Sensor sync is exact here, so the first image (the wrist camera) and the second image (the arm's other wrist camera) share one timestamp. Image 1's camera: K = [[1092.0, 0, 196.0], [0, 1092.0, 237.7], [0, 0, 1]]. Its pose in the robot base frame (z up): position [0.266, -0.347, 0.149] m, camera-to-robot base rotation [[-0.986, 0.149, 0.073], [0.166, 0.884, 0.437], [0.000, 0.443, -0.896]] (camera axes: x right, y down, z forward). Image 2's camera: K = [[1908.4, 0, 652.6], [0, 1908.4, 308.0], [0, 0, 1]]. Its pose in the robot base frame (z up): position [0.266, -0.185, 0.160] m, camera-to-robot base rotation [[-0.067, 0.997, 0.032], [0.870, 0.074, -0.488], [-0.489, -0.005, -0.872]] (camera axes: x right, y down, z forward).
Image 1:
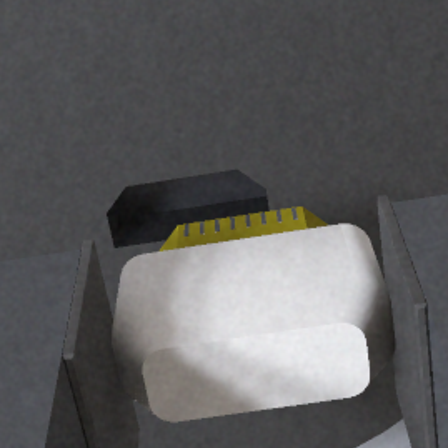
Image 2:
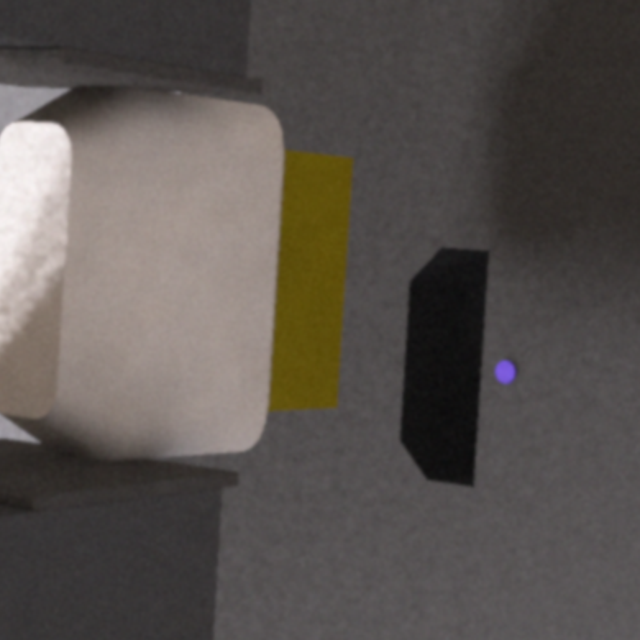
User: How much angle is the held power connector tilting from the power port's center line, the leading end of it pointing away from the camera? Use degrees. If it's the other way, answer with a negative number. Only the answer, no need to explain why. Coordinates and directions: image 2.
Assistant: -3
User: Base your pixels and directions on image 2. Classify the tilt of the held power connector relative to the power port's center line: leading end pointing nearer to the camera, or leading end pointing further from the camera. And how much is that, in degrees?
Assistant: 3° nearer
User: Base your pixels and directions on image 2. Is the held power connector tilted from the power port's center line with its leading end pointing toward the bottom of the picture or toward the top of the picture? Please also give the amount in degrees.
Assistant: 0°
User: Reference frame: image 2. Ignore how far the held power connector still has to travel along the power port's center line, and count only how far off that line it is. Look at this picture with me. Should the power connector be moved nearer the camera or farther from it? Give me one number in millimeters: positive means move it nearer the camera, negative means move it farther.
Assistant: +1.1 mm
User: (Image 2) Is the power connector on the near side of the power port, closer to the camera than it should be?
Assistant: No
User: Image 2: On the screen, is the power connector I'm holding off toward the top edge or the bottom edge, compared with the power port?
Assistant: top
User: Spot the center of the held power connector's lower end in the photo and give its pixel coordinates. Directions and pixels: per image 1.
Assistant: (244, 246)
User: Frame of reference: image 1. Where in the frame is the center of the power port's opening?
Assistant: (186, 207)
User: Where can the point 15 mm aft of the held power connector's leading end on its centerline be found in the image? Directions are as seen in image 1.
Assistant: (250, 303)
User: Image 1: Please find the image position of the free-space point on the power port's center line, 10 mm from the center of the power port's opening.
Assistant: (186, 240)
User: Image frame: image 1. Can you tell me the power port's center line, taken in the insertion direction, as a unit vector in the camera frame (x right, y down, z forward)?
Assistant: [0.00, -0.44, 0.90]
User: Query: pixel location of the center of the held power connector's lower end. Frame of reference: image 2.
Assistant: (311, 280)
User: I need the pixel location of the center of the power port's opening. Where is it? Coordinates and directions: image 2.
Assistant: (442, 364)
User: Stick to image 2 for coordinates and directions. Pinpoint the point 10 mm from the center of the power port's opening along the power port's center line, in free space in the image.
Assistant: (375, 367)
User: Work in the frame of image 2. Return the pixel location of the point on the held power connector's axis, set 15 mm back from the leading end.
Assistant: (179, 275)
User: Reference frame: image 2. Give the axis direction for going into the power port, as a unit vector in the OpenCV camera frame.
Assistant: [0.49, 0.01, 0.87]
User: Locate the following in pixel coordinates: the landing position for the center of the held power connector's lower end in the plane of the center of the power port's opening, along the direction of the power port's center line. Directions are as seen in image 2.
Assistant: (432, 283)
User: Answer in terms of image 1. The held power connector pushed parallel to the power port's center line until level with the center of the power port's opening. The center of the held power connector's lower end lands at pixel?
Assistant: (239, 187)
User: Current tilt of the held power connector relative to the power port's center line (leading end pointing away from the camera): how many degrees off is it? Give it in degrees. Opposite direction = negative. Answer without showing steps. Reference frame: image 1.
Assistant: 3
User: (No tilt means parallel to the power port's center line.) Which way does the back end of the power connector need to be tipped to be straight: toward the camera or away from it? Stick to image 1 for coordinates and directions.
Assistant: The back end needs to be tipped away from the camera.
